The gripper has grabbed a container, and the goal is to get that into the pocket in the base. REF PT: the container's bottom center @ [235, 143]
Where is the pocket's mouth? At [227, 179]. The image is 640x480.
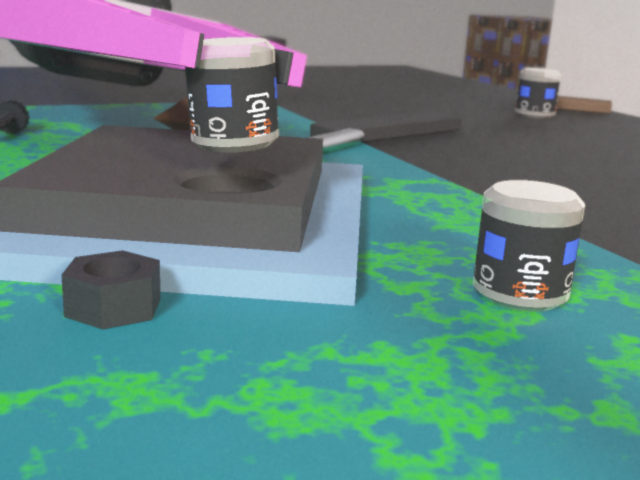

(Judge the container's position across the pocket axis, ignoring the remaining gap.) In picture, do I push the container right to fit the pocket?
No

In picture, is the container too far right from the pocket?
Yes

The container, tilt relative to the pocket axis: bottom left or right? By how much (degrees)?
right, 4.4°

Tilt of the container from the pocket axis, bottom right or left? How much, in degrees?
right, 4.4°

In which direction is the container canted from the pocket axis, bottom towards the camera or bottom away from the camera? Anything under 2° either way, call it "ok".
ok

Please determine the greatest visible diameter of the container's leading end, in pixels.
72 px

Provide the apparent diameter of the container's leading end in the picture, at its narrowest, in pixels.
16 px

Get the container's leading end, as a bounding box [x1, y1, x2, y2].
[199, 135, 271, 152]

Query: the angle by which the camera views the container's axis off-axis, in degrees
77.0°

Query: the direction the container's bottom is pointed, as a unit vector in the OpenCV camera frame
[0.03, 0.94, 0.35]

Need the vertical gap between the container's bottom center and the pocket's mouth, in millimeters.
10.0 mm

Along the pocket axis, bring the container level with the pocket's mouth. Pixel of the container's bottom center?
[235, 179]
